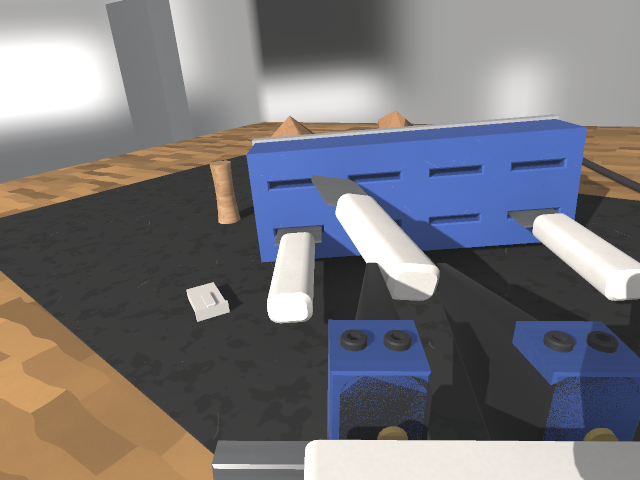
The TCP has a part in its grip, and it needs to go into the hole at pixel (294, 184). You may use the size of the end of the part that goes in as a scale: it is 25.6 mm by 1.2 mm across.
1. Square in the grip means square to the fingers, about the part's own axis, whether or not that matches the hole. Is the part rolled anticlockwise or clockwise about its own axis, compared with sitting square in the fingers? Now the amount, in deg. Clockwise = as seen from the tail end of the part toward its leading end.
Clockwise, 11°

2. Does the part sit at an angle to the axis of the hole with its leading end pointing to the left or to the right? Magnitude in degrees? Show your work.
Leading end at (331, 177)
50 mm back along its center line: (357, 211)
If it were straight, that would be at (333, 205)
The difference has a component of 24.3 px to the right
At about 2.25 px/mm, that's 24.3 / 2.25 = 10.8 mm
Its tail end leans asin(10.8 / 50) = 12° that way, so its leading end points to the left
Final answer: Left, 12°

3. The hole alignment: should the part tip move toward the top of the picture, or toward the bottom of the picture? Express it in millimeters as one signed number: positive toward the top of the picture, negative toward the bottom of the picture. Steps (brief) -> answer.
Leading end at (331, 177), hole at (294, 184)
Gap along the axis ≈ 3.1 mm
Pushed straight in, it lands at (331, 176)
Its miss has a component of 7.9 px toward the top of the picture
Scale that way ≈ 1.77 px/mm
Offset = 7.9 / 1.77 = 4.5 mm
Final answer: -4.5

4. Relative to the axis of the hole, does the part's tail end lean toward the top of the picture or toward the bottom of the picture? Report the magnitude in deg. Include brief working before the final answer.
Leading end at (331, 177)
50 mm back along its center line: (357, 211)
If it were straight, that would be at (333, 205)
The difference has a component of 6.3 px toward the bottom of the picture
At about 2.14 px/mm, that's 6.3 / 2.14 = 2.9 mm
Its tail end leans asin(2.9 / 50) = 3° that way, so its leading end points toward the top of the picture
Final answer: Down, 3°

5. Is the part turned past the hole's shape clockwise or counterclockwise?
clockwise

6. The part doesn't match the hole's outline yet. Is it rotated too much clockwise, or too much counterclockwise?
It's rotated too much clockwise.

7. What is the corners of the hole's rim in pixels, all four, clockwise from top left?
(268, 182), (319, 178), (320, 185), (269, 189)

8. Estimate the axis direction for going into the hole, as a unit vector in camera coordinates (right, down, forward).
[0.00, -0.37, 0.93]

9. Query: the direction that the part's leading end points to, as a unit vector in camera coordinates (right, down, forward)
[-0.21, -0.42, 0.88]
